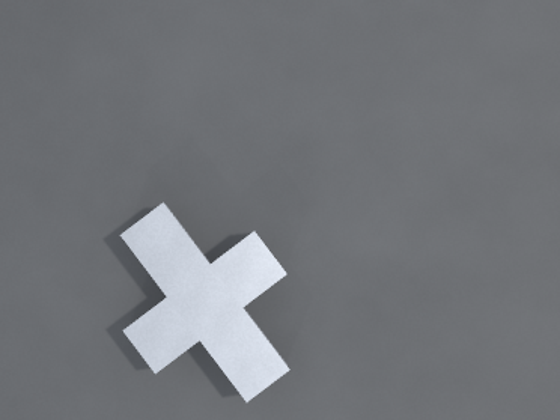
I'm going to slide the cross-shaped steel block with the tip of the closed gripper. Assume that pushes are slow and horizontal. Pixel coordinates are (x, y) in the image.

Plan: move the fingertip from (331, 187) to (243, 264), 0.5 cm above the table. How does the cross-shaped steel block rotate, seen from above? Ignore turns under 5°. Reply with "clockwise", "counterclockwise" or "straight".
straight
